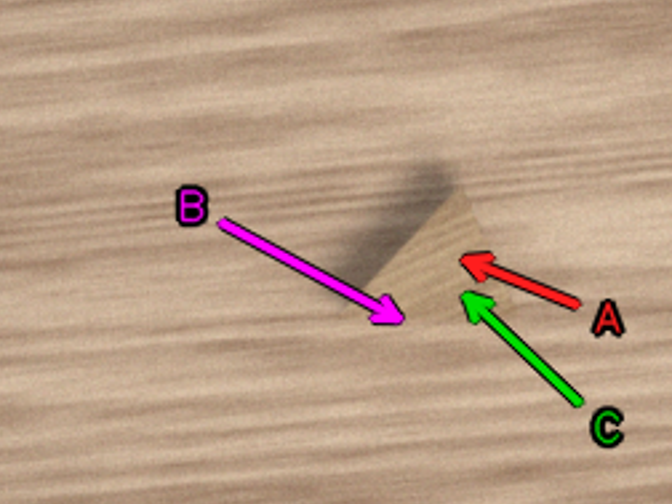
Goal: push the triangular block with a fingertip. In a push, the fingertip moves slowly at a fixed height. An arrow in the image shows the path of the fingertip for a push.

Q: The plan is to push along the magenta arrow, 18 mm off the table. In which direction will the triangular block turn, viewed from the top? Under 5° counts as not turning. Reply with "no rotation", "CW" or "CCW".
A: CCW

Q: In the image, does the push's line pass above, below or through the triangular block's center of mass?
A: Below it

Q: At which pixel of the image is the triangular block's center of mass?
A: (440, 272)

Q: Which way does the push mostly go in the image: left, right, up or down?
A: right
